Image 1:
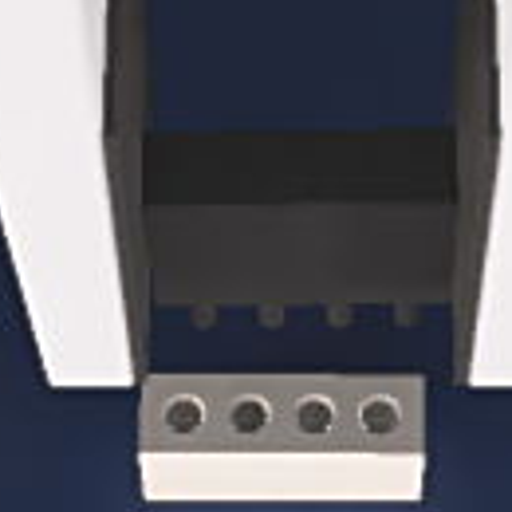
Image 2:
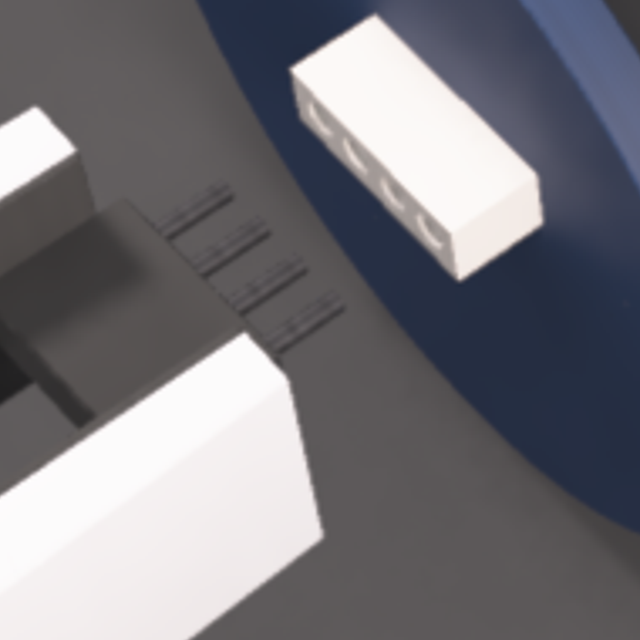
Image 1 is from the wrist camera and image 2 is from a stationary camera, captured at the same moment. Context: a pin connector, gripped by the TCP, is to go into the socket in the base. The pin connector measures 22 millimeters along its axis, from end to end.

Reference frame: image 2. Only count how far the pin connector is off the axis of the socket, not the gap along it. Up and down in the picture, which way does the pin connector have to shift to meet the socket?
Up
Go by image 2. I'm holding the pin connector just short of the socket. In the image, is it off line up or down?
down
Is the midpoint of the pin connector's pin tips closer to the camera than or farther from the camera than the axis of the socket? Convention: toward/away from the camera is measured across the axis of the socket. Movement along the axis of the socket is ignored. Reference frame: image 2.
Farther
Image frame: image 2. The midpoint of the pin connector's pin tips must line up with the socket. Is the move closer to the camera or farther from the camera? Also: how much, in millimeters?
4.4 mm closer
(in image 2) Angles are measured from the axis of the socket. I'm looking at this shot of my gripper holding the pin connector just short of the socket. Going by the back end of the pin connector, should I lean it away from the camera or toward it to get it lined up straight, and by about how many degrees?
Away from the camera, 3°
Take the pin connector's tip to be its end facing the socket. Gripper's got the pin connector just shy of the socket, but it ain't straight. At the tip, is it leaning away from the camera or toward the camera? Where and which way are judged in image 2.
Away
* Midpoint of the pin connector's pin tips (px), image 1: (306, 315)
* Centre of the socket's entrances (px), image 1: (281, 413)
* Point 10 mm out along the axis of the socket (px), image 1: (281, 354)
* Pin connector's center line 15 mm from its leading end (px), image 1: (301, 220)
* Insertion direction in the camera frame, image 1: [0.00, 0.37, 0.93]
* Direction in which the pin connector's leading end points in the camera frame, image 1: [0.02, 0.33, 0.94]
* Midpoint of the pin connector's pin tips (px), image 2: (282, 244)
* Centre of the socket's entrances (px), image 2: (374, 174)
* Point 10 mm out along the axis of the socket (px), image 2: (275, 240)
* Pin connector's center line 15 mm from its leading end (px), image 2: (133, 343)
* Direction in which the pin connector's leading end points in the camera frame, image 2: [0.74, -0.51, 0.44]
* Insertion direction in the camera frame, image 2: [0.76, -0.52, 0.40]
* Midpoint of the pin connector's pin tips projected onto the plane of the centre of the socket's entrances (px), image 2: (366, 188)
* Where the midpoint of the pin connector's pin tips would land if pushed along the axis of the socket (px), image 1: (306, 368)
